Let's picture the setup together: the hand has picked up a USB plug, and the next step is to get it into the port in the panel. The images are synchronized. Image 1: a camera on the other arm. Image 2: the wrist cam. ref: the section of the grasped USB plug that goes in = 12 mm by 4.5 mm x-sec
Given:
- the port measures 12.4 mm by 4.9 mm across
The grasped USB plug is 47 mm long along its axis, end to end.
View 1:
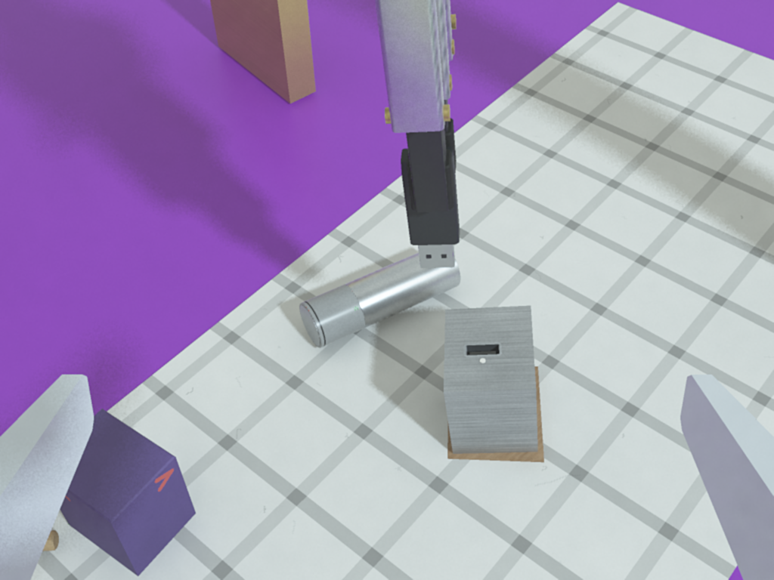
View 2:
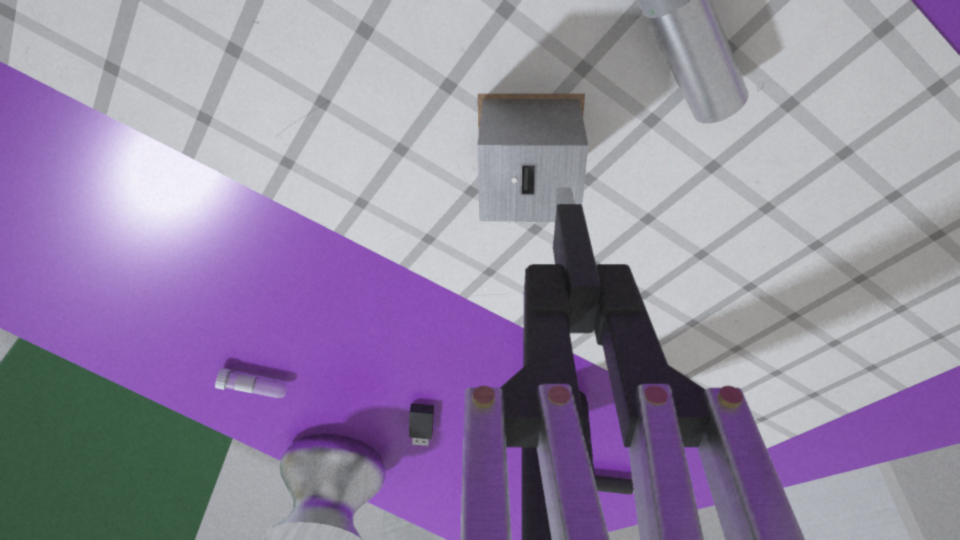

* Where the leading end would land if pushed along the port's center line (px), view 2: (556, 147)
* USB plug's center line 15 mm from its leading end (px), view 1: (434, 231)
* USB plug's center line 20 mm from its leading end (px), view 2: (570, 243)
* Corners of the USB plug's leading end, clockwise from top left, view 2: (556, 187), (571, 187), (567, 219), (553, 219)
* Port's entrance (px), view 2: (528, 180)
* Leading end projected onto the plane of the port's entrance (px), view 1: (447, 331)
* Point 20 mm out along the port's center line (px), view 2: (529, 209)
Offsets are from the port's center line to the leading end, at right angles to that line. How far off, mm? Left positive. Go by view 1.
12.4 mm
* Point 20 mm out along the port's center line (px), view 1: (479, 314)
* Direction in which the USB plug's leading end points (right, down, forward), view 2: [0.00, -0.64, 0.77]
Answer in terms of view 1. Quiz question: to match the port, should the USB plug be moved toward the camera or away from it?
Toward it
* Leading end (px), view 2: (562, 203)
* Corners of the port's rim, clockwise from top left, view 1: (465, 345), (499, 344), (499, 354), (465, 355)
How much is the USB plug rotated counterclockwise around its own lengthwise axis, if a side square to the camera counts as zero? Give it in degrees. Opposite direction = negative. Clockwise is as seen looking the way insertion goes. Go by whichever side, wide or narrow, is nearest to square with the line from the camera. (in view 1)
-7
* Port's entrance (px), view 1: (482, 349)
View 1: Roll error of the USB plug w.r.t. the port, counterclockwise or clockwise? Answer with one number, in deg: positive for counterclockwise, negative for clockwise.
-1
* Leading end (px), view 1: (437, 263)
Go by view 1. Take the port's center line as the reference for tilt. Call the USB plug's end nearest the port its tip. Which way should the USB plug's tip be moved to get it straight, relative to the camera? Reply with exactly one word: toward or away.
away
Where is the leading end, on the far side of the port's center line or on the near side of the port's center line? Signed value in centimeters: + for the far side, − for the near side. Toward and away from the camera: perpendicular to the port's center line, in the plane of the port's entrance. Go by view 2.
-1.23
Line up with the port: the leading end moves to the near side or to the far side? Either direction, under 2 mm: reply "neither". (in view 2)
Far side
